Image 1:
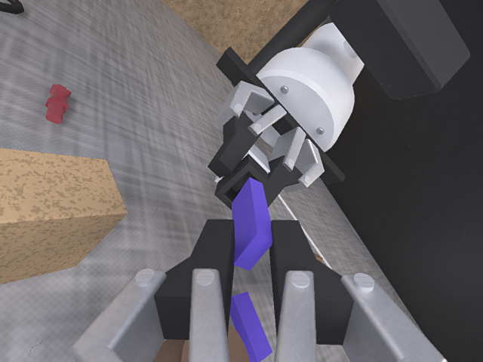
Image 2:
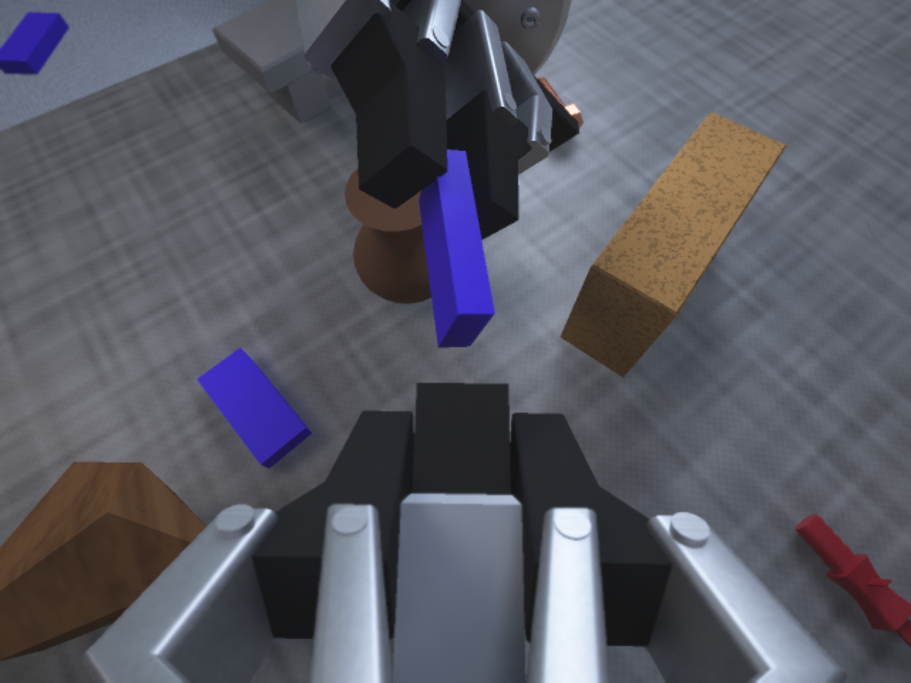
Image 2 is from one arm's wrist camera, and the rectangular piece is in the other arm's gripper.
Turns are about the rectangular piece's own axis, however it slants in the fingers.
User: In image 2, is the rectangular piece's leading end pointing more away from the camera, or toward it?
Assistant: toward
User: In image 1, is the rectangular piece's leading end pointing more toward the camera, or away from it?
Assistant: away
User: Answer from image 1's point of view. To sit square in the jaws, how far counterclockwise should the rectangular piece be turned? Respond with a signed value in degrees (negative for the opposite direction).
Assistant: 31
